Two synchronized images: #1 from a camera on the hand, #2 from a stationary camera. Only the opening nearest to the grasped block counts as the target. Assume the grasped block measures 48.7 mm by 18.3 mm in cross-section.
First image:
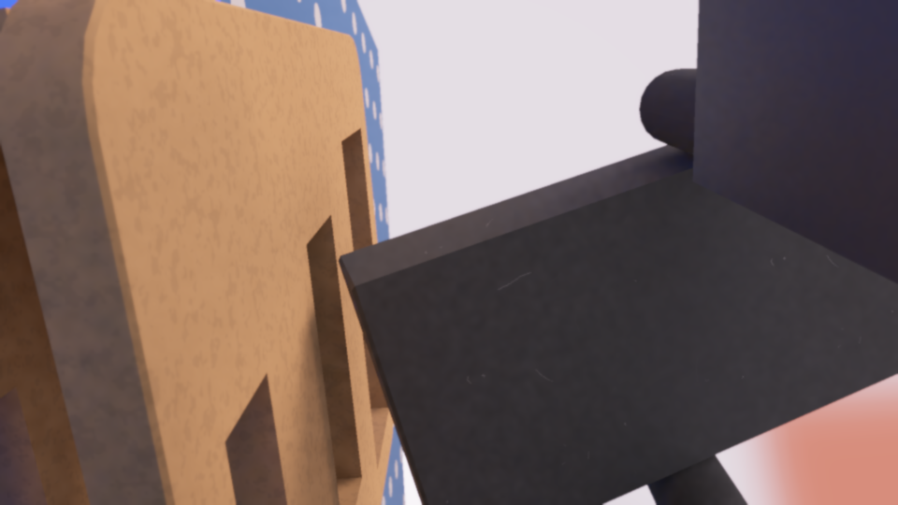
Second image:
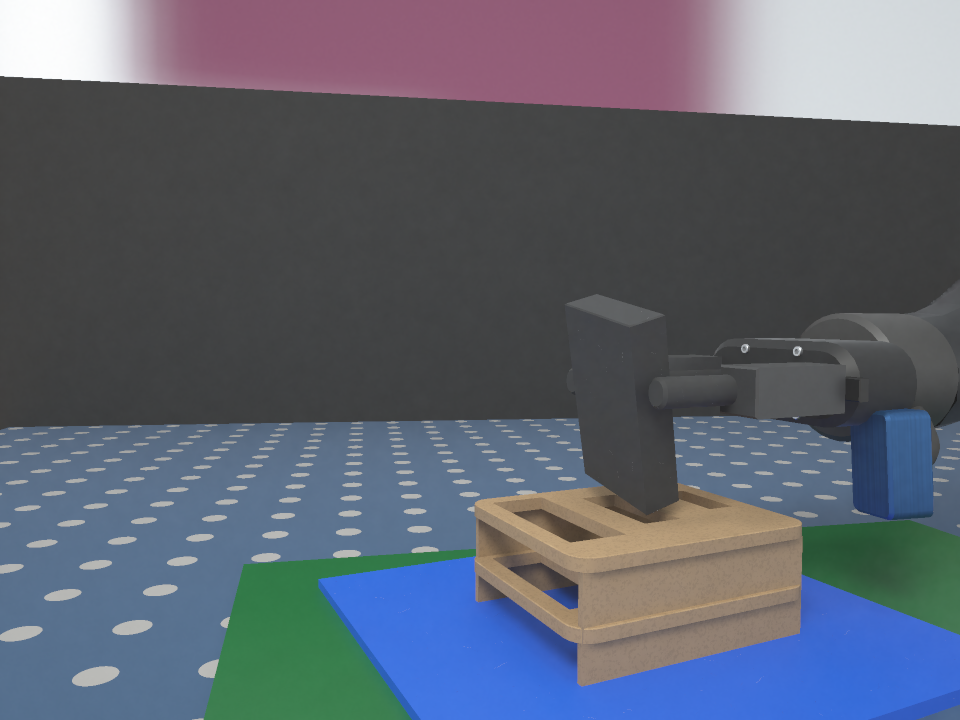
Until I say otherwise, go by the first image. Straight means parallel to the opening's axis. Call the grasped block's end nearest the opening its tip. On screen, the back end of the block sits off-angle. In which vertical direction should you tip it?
Down
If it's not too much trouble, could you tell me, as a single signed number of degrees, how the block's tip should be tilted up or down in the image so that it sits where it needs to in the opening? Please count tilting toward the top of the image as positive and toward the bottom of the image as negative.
+17.6°
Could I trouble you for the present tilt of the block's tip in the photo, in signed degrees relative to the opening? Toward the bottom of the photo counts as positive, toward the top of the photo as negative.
+17.6°
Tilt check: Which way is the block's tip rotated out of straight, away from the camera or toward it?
The tip is rotated 9.0° toward the camera.
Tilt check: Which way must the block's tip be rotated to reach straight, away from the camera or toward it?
The tip must be rotated 9.0° away from the camera.
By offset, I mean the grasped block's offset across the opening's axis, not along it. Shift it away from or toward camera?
Away
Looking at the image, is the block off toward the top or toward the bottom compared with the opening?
It's off toward the bottom of the image.
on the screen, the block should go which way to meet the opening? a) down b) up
b
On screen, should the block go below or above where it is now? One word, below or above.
above
